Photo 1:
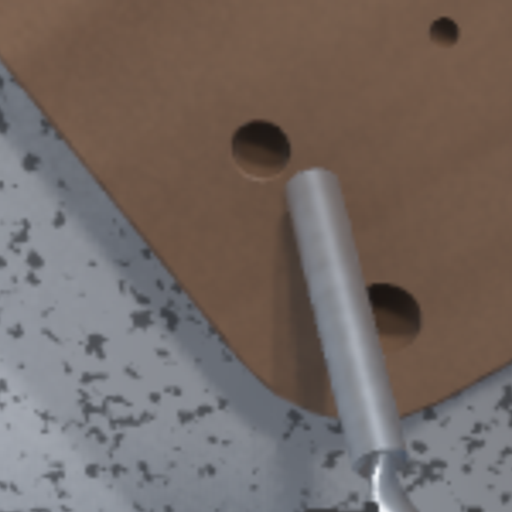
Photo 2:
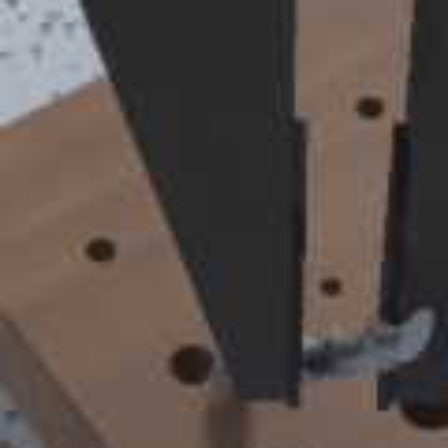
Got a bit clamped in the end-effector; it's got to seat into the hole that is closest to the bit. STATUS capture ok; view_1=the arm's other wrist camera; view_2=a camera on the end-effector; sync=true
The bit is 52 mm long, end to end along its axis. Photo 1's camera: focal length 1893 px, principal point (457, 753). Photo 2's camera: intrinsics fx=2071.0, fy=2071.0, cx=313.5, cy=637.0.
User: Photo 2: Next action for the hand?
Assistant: Swing the bit's tail end 13° left and 32° away from the camera, pivoting on its leading end. Shift the bit 3.5 mm left and 1.9 mm away from the camera. Then push it straight in.
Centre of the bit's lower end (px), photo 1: (310, 182)
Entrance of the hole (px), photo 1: (260, 151)
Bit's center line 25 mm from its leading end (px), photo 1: (387, 491)
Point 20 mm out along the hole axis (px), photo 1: (233, 280)
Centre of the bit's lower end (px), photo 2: (231, 374)
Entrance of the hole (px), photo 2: (192, 364)
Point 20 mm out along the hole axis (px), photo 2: (185, 226)
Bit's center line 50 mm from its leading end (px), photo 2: (408, 336)
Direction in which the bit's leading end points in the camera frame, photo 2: [-0.28, -0.07, 0.96]
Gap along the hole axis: 1.0 mm
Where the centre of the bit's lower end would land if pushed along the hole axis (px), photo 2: (231, 380)
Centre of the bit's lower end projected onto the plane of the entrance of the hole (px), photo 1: (311, 176)
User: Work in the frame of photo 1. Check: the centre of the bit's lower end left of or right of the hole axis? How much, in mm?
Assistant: Right, 3.9 mm
